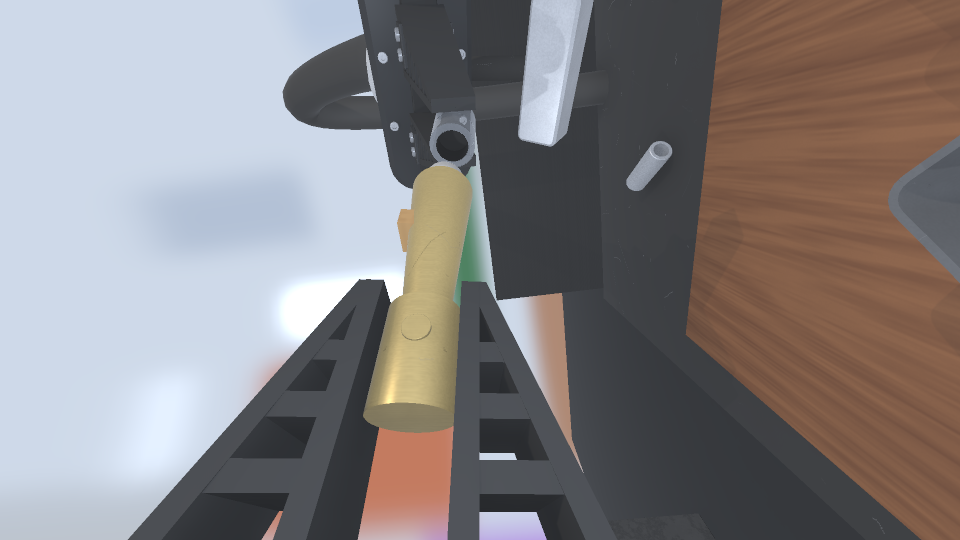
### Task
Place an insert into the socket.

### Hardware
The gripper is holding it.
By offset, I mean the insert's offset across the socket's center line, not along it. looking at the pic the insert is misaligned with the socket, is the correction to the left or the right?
to the right

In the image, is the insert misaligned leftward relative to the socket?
Yes

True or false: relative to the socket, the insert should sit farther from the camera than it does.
True

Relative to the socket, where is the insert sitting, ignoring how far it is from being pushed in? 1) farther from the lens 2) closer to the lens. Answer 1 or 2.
2

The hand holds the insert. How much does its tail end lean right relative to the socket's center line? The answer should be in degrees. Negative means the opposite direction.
0
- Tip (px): (445, 177)
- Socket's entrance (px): (452, 146)
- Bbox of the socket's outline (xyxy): [436, 130, 468, 161]
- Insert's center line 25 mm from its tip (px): (438, 226)
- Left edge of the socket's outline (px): (436, 143)
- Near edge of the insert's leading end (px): (447, 161)
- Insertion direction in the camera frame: [0.00, -0.74, 0.68]
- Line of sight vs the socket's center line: 26 degrees
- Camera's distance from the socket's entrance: 13.0 cm
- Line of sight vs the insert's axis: 31 degrees
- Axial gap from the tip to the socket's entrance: 26.4 mm
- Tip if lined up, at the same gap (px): (447, 183)
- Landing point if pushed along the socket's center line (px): (450, 140)
